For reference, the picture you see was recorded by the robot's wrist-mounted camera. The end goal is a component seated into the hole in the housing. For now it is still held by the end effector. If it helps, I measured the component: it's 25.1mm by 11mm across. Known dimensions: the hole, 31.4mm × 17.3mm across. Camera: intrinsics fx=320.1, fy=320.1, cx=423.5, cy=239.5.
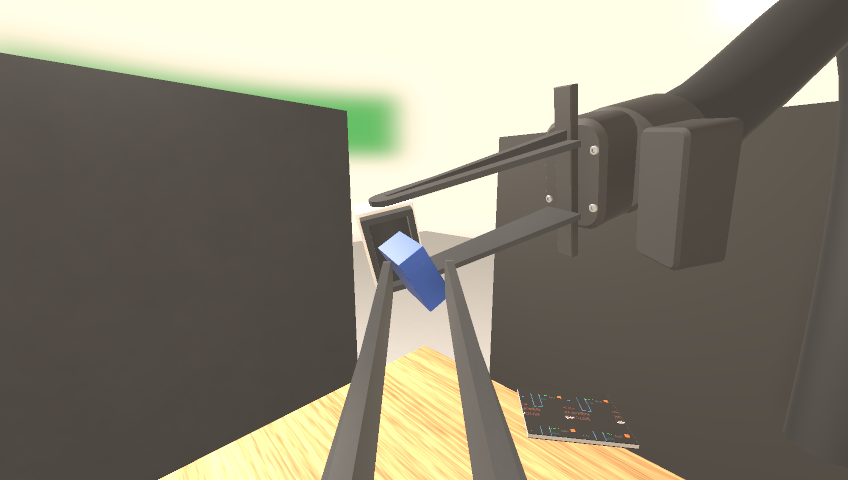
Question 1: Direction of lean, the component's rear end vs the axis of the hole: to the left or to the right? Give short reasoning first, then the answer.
Leading end at [403, 261]
20 mm back along its center line: [426, 279]
If it were straight, that would be at [413, 284]
The difference has a component of 14.0 px to the right
At about 2.76 px/mm, that's 14.0 / 2.76 = 5.1 mm
Its rear end leans asin(5.1 / 20) = 15° that way, so its leading end points to the left
=> Right

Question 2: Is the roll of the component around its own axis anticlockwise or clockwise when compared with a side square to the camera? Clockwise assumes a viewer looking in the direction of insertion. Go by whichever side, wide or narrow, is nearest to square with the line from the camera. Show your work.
Across its leading end, its midline runs from [393, 269] to [413, 253]
Square to the camera, that would run from [395, 271] to [412, 251]
So it's rolled about 14° clockwise
=> Clockwise

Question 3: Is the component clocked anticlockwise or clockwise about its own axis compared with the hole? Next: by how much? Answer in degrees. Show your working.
Across its leading end, its midline runs from [393, 269] to [413, 253]
Matched to the hole, that would run from [391, 266] to [415, 256]
So it's rolled about 19° anticlockwise
=> 19° anticlockwise

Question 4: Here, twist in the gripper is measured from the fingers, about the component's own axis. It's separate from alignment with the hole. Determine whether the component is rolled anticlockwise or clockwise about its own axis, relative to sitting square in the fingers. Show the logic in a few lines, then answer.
Across its leading end, its midline runs from [393, 269] to [413, 253]
Square in the fingers, that would run from [391, 264] to [415, 259]
So it's rolled about 30° anticlockwise
=> Anticlockwise

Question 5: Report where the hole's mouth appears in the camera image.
[396, 253]

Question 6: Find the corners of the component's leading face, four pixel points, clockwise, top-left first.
[377, 247], [399, 230], [427, 274], [407, 290]

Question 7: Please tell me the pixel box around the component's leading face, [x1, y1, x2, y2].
[377, 230, 427, 290]

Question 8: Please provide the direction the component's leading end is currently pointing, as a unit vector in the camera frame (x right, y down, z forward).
[-0.47, -0.28, 0.84]

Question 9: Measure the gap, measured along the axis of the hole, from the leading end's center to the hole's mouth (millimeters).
8.9

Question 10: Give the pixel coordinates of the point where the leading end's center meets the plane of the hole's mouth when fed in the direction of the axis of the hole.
[400, 253]

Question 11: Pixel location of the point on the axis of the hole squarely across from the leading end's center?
[399, 262]
